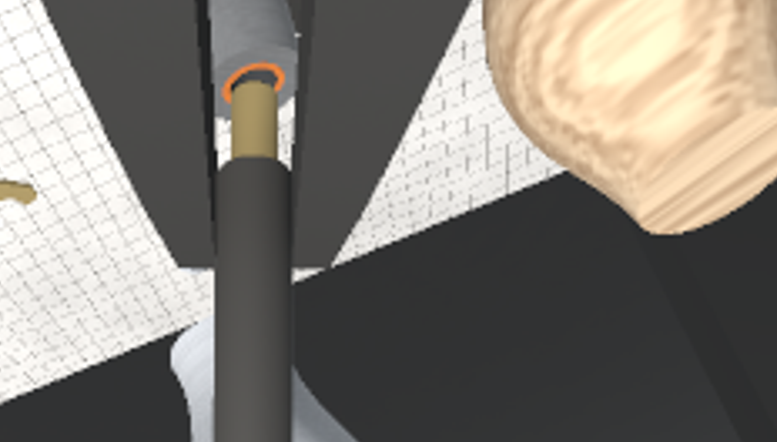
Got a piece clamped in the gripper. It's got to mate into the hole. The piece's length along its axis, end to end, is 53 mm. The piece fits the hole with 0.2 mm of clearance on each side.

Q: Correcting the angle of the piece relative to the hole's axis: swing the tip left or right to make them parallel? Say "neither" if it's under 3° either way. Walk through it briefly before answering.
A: Tip at (254, 90)
30 mm back along its center line: (253, 332)
If it were straight, that would be at (324, 323)
The difference has a component of 70.0 px left
At about 8.81 px/mm, that's 70.0 / 8.81 = 7.9 mm
Its rear end leans asin(7.9 / 30) = 15° that way, so its tip points right
Answer: Left

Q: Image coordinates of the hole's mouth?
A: (253, 85)

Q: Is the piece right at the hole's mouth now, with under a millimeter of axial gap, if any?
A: Yes

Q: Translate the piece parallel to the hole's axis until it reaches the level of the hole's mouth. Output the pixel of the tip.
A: (253, 85)
